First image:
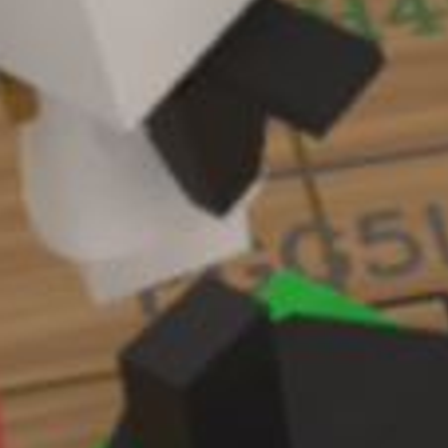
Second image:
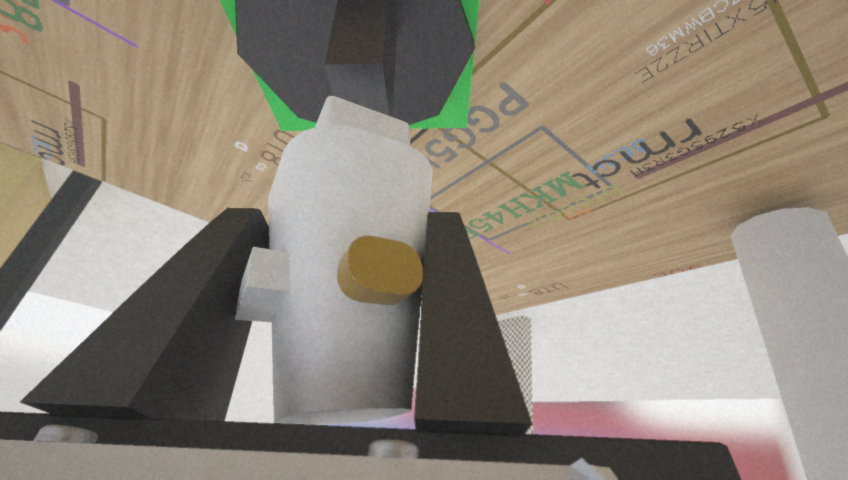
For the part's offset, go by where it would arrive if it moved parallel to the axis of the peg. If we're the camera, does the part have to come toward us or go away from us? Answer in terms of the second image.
away from us
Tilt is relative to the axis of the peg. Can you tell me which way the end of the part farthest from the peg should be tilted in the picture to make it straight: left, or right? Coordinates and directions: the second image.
Left
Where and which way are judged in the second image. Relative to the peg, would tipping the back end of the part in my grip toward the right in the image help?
No
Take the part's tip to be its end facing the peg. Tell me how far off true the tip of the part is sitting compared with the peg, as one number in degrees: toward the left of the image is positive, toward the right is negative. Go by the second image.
4°
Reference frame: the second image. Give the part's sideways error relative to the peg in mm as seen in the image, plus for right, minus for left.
-1 mm
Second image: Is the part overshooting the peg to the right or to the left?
left
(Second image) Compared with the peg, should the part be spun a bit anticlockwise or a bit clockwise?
anticlockwise
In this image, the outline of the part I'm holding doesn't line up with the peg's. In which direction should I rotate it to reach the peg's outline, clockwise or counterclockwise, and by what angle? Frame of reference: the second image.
Counterclockwise, 30°.
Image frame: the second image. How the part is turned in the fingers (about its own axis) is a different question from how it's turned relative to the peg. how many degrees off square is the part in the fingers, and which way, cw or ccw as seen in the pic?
30° cw
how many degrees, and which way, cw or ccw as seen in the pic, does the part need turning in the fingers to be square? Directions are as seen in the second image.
30° ccw
